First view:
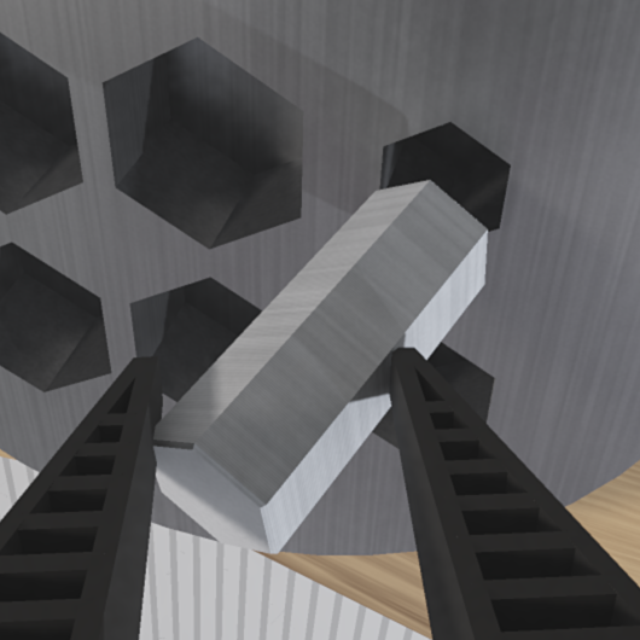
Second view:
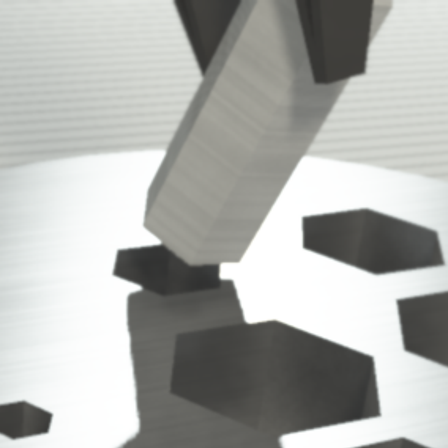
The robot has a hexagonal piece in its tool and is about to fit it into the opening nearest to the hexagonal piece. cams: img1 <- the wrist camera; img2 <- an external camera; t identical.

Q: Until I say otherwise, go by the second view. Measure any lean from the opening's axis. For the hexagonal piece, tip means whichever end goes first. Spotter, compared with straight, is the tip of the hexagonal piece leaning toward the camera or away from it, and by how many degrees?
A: Away from the camera, 12.5°
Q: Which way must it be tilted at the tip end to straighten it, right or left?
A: right
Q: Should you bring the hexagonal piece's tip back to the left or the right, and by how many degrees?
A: The right, 18.2°
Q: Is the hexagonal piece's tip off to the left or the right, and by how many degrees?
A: The left, 18.2°
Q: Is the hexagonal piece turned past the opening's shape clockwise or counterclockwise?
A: counterclockwise
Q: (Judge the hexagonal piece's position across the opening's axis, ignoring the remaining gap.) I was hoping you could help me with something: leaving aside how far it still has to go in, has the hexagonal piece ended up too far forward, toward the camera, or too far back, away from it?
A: back
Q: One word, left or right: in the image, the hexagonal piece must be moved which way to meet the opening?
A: left
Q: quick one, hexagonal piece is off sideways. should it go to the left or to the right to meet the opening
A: to the left
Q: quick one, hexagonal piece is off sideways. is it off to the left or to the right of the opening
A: to the right
